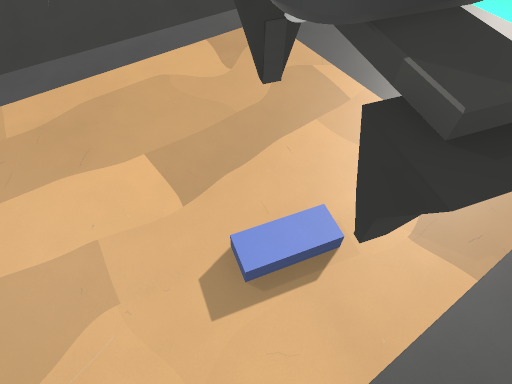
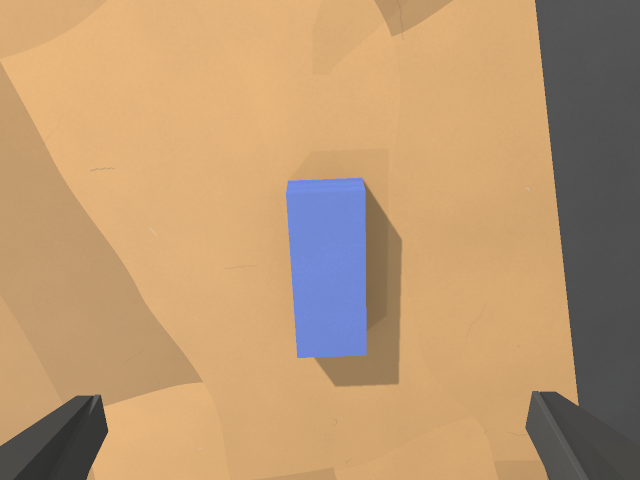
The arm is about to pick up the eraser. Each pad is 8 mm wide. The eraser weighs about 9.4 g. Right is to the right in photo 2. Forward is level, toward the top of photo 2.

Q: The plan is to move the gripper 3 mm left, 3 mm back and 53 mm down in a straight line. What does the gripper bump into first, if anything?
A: Nothing
